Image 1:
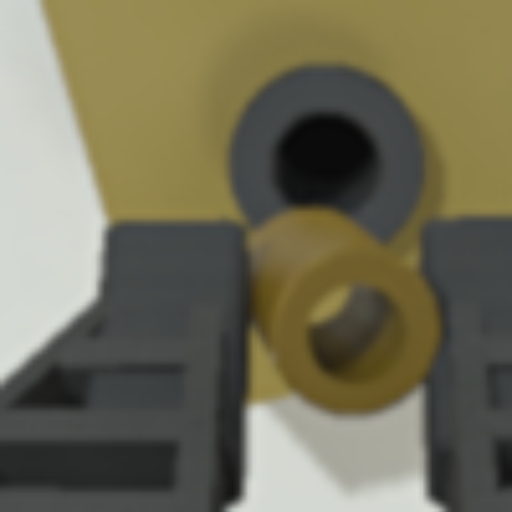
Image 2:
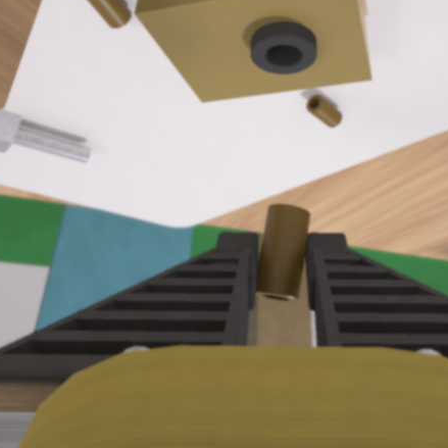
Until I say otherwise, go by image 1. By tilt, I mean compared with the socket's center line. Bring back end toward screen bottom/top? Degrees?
Toward screen bottom, 2°
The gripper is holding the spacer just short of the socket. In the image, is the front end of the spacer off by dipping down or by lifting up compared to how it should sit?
down
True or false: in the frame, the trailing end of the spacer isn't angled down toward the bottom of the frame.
True
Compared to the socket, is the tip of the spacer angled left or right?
Left.
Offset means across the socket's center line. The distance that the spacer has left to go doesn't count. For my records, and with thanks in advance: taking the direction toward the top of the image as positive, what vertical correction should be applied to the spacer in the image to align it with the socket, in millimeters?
+2 mm
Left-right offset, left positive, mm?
1 mm
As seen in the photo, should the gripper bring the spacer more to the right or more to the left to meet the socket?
It should bring it more to the right.
